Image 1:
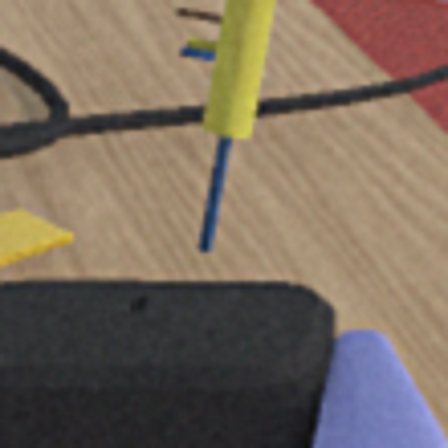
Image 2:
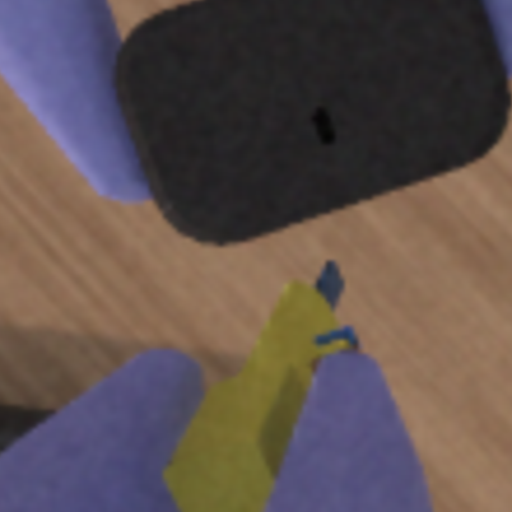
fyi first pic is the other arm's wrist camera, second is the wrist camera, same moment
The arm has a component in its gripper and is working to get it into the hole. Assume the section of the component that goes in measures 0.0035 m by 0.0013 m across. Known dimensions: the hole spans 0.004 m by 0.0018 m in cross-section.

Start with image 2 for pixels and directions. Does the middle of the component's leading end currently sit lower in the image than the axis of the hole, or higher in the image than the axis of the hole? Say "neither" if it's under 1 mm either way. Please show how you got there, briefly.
Leading end at x=335, y=274, hole at x=323, y=126
Gap along the axis ≈ 0.6 mm
Pushed straight in, it lands at x=335, y=274
Its miss has a component of 148.0 px down in the image
Scale that way ≈ 9.58 px/mm
Offset = 148.0 / 9.58 = 15.4 mm
Answer: Lower
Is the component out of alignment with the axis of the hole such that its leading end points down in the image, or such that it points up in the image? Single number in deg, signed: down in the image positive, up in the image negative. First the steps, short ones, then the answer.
Leading end at x=335, y=274
30 mm back along its center line: x=274, y=404
If it were straight, that would be at x=306, y=316
The difference has a component of 89.2 px down in the image
At about 11.12 px/mm, that's 89.2 / 11.12 = 8.0 mm
Its back end leans asin(8.0 / 30) = 15° that way, so its leading end points up in the image
Answer: -15
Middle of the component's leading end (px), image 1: x=204, y=250
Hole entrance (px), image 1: x=136, y=305
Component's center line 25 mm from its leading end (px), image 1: x=247, y=18
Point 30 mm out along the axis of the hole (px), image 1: x=120, y=2
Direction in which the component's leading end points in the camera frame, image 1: [-0.18, 0.98, 0.02]
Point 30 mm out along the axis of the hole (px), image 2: x=292, y=142
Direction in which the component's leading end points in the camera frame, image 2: [0.01, -0.32, 0.95]
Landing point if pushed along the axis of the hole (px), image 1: x=205, y=255
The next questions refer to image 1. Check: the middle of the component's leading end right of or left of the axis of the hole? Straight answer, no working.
Right
